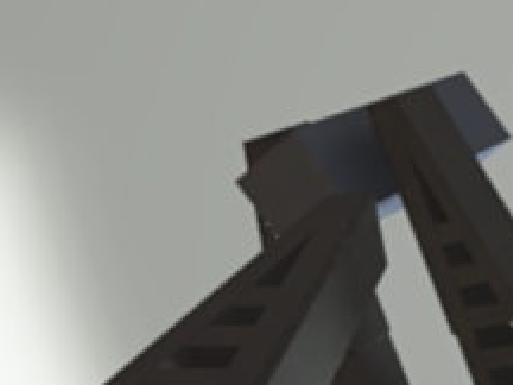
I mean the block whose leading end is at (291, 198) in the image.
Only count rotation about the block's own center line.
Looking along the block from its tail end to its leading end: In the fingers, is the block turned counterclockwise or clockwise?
Clockwise
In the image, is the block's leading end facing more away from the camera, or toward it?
Toward
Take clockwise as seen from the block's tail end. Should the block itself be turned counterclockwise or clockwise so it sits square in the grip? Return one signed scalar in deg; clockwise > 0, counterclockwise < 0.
-20
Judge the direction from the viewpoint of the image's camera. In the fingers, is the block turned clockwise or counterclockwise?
Counterclockwise
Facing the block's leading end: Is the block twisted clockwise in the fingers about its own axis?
No
